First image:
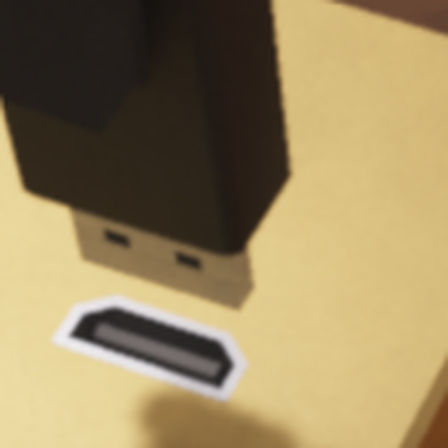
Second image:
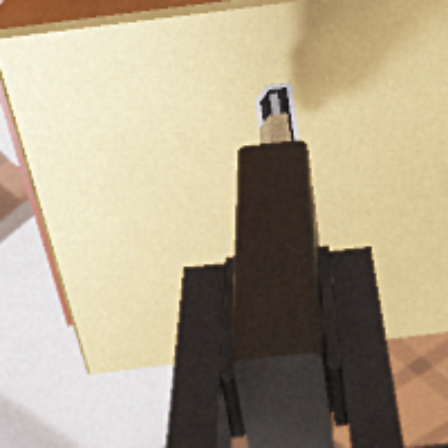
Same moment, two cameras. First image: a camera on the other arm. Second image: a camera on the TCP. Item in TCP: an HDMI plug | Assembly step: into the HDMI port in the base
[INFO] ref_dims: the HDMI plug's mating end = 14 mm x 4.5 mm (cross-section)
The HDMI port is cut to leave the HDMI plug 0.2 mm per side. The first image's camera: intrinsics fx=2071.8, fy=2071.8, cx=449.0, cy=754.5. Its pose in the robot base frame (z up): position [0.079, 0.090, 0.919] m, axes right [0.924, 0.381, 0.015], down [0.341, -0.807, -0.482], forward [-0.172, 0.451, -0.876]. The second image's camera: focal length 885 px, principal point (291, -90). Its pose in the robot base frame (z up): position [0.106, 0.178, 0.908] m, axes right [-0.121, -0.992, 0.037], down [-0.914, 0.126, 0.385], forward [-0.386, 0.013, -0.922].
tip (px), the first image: (173, 268)
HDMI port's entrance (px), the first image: (155, 343)
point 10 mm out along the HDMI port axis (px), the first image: (142, 260)
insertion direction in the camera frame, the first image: [-0.02, 0.48, 0.88]
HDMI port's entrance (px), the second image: (277, 124)
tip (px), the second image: (277, 149)
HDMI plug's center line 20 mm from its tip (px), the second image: (280, 246)
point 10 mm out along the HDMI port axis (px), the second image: (279, 162)
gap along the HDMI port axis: 10.4 mm
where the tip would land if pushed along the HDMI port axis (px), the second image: (276, 110)
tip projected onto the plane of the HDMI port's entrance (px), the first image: (185, 354)

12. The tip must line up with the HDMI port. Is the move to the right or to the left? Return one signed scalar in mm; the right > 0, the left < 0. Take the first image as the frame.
-2.3

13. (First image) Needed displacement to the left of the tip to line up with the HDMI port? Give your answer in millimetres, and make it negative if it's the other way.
+2.3

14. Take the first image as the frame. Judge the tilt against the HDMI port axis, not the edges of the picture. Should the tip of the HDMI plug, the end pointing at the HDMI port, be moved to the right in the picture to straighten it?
No

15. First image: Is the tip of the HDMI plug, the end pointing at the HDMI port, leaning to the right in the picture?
Yes

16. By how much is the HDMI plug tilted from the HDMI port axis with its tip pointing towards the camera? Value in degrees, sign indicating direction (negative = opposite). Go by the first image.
+2

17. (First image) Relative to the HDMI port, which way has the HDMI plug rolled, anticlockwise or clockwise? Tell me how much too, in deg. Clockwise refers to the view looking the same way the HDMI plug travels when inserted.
clockwise, 1°

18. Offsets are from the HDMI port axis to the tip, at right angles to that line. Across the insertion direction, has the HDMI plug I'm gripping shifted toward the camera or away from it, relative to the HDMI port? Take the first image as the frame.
It has shifted toward the camera.
